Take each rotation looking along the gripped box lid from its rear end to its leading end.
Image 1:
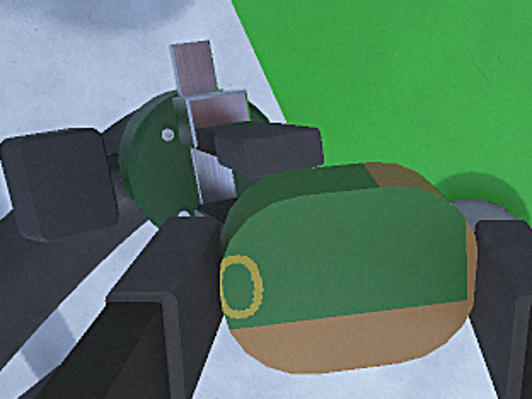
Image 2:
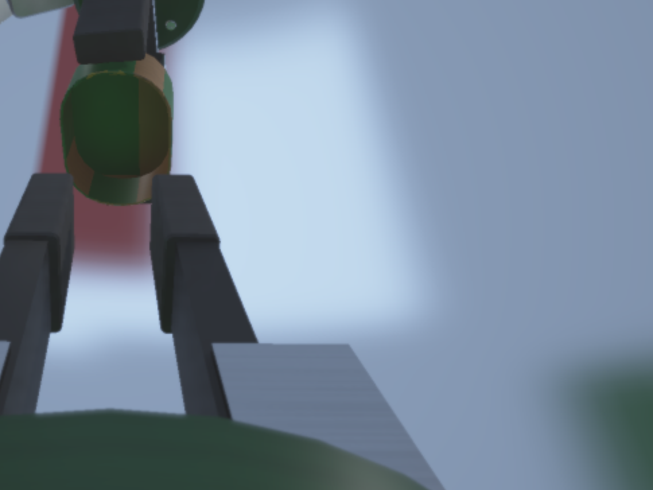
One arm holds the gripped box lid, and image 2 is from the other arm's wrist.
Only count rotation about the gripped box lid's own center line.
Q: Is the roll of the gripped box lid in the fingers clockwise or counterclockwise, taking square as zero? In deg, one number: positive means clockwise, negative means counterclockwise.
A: -4
